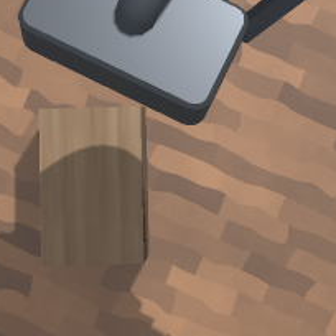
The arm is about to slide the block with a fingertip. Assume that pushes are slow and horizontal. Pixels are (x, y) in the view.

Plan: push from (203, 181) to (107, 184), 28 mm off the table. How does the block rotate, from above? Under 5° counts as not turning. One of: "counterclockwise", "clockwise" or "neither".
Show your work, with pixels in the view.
In the view, it goes mostly left.
The center of mass is at (95, 183).
The push's line passes through the center of mass.
Pushing left, through the center of mass, slides it with almost no turn.
Answer: neither
